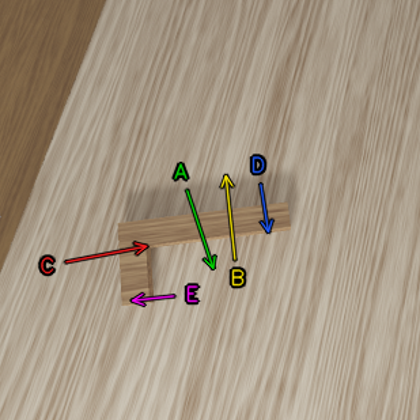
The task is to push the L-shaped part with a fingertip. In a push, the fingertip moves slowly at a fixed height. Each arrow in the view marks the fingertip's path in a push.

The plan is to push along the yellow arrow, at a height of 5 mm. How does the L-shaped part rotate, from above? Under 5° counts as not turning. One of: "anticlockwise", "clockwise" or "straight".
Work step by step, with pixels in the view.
The push goes from (234, 259) to (225, 175).
In the view, it goes mostly up.
The center of mass is at (189, 238).
The push's line passes right of the center of mass.
Pushing up, right of the center of mass, turns it counterclockwise.
Answer: anticlockwise
